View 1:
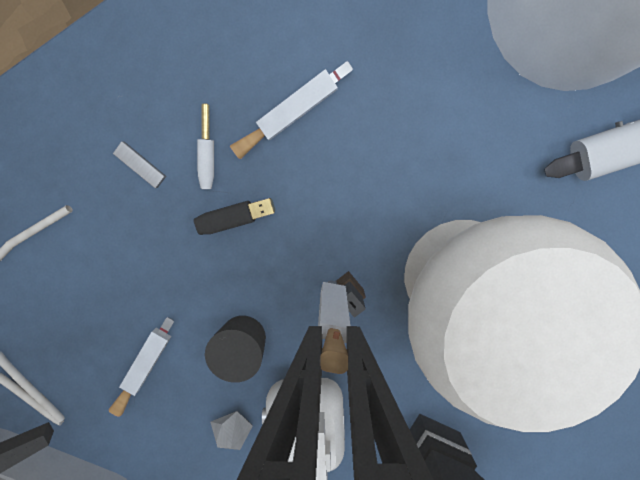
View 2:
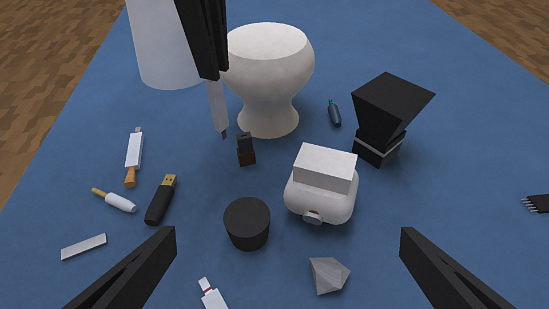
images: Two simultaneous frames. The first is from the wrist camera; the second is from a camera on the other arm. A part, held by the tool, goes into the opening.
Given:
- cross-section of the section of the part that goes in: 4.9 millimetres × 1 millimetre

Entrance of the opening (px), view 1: (352, 304)
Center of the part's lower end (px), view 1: (332, 281)
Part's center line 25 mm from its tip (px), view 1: (333, 300)
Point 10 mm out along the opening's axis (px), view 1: (354, 313)
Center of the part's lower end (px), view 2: (224, 138)
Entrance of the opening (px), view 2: (243, 135)
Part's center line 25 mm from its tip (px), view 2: (219, 113)
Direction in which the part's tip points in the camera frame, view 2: [0.02, 0.70, 0.71]
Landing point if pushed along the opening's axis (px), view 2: (224, 139)
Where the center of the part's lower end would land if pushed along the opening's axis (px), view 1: (332, 281)
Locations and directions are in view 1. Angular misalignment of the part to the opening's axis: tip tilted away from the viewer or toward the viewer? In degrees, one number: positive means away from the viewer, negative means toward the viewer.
0
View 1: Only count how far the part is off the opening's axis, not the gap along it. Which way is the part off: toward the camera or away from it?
Toward the camera, 13.0 mm.
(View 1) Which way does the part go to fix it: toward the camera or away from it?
Away from the camera, 13.0 mm.
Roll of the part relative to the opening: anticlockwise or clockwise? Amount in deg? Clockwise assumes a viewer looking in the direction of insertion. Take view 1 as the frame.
Anticlockwise, 40 deg
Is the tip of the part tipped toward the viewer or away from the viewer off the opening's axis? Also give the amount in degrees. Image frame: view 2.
0 deg
